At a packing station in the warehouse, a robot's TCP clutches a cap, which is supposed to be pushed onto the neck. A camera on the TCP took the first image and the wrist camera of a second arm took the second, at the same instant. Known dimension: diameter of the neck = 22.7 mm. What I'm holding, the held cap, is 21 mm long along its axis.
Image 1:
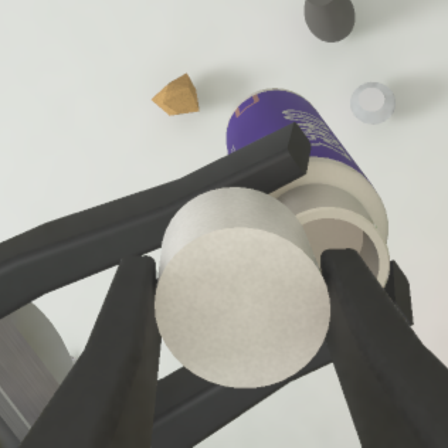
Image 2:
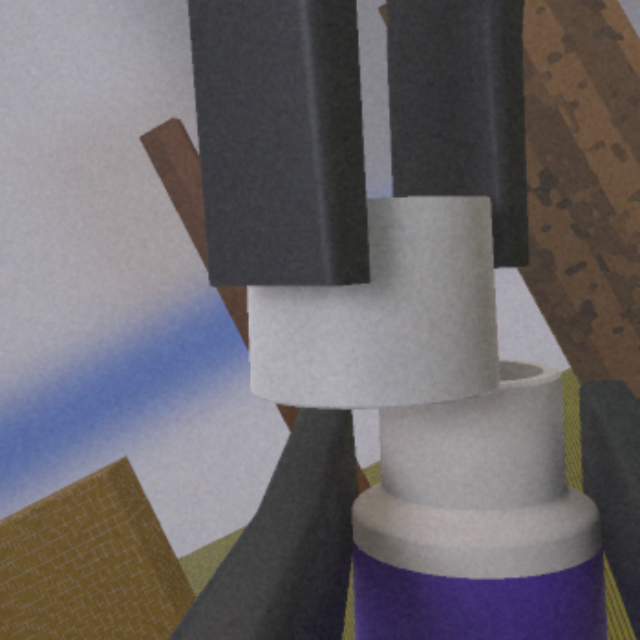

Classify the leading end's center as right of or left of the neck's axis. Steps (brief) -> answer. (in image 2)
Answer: Leading end at (374, 386), neck at (467, 370)
Gap along the axis ≈ 0.3 mm
Pushed straight on, it lands at (374, 389)
Its miss has a component of 93.5 px left
Scale that way ≈ 8.43 px/mm
Offset = 93.5 / 8.43 = 11.1 mm
Answer: left
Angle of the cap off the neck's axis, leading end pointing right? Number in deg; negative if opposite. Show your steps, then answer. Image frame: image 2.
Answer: Leading end at (374, 386)
10 mm back along its center line: (370, 297)
If it were straight, that would be at (371, 297)
The difference has a component of 0.9 px left
At about 8.8 px/mm, that's 0.9 / 8.8 = 0.1 mm
Its rear end leans asin(0.1 / 10) = 1° that way, so its leading end points right
Answer: 1
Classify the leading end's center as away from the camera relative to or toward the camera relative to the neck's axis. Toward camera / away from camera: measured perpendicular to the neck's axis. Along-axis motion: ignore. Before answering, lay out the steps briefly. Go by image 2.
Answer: Image 2: leading end at (374, 386), neck at (467, 370)
Image 1: leading end at (234, 257), neck at (327, 265)
Let g be the gap along the axis, d the offset away from image 2's camera, and s the offset to the right in image 2
s ≈ -11.1 mm
In image 2 it looks -1.7 mm out along the axis: 0.99 g + 0.15 d + 0.01 s = -1.7
In image 1 it looks -15.4 mm across the axis (right is positive): 0.97 d + 0.23 s = -15.4
Solving: g = 0.4 mm, d = -13.2 mm
Answer: toward
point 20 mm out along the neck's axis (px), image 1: (350, 319)
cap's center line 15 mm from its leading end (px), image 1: (239, 293)
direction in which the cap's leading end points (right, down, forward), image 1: [0.12, -0.19, 0.98]
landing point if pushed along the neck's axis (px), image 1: (234, 256)
